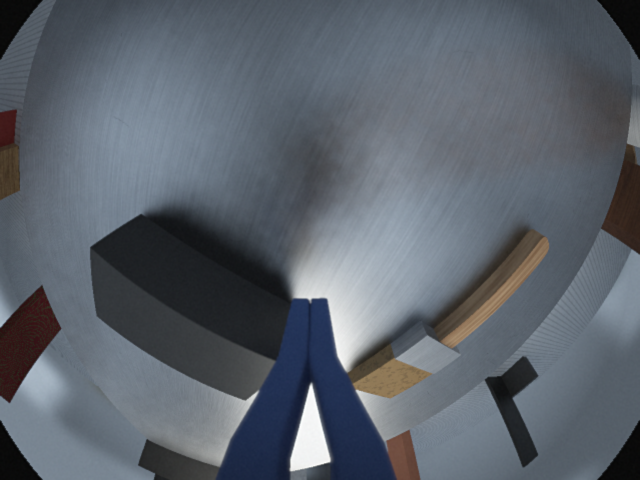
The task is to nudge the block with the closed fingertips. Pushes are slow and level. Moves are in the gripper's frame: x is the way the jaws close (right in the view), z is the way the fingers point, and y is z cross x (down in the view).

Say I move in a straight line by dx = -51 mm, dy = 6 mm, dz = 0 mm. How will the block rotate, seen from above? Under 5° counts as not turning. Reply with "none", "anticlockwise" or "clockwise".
clockwise

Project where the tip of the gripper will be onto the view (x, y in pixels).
[199, 322]

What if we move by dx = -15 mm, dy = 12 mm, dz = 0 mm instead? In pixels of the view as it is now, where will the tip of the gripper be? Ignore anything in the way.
[278, 336]

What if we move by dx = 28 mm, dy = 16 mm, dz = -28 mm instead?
[387, 393]
